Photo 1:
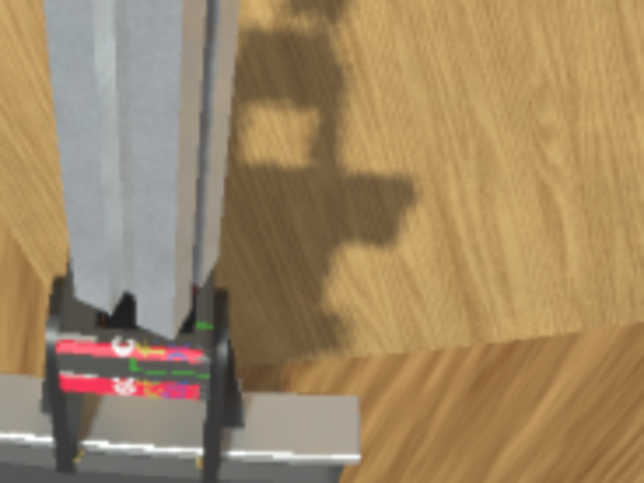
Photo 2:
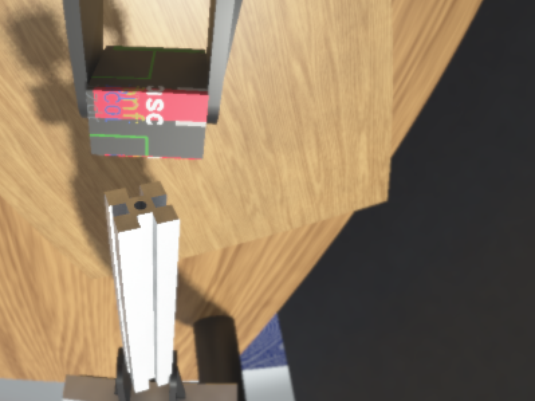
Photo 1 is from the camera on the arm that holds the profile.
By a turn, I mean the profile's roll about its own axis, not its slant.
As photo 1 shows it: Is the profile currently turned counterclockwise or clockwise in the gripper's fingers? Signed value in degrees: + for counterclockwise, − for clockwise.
-22
